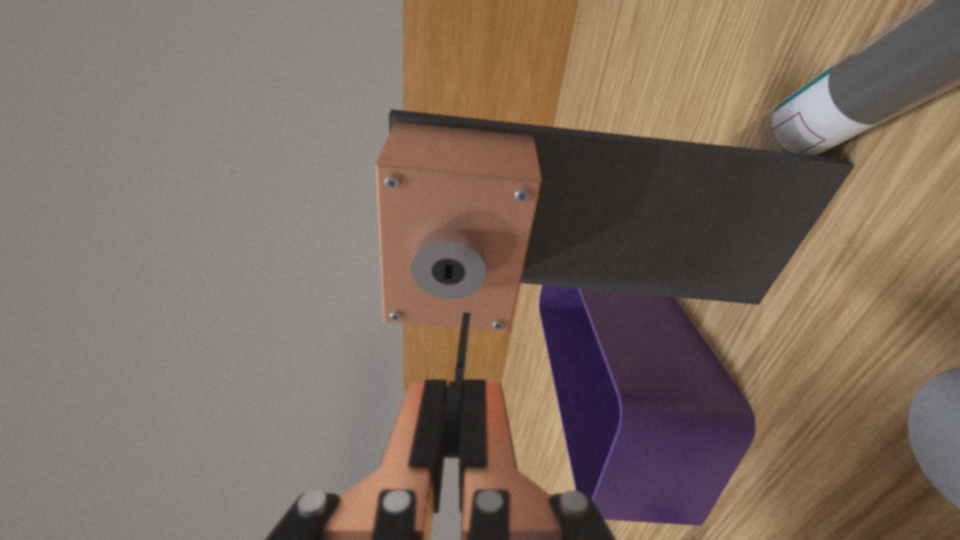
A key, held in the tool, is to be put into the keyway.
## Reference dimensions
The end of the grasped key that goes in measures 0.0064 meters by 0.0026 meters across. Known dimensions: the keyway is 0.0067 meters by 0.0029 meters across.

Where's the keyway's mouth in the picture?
x=448, y=272
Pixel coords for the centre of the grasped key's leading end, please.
x=467, y=314
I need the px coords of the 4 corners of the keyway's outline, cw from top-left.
x=445, y=264, x=453, y=265, x=451, y=279, x=444, y=278
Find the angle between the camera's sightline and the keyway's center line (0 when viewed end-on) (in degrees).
40°
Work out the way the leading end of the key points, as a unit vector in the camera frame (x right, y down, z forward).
[0.05, -0.56, 0.83]
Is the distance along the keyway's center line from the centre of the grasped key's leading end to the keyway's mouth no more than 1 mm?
No
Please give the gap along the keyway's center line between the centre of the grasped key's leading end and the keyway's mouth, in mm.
16.3 mm
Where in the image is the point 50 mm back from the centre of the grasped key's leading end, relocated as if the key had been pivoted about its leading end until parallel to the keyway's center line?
x=458, y=454
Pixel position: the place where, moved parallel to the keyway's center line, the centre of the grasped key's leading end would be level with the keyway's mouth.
x=468, y=283
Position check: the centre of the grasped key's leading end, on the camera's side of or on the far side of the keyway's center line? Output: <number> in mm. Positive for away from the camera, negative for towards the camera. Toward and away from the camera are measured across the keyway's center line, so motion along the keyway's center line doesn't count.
4.5
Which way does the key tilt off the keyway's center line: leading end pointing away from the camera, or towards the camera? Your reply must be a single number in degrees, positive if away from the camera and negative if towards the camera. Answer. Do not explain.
5
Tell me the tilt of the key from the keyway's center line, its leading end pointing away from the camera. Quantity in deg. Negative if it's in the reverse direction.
5
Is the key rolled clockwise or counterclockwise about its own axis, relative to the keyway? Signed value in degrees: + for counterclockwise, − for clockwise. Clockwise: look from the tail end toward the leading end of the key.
6
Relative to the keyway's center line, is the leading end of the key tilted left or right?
Right
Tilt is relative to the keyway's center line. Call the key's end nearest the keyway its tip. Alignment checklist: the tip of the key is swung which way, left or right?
right
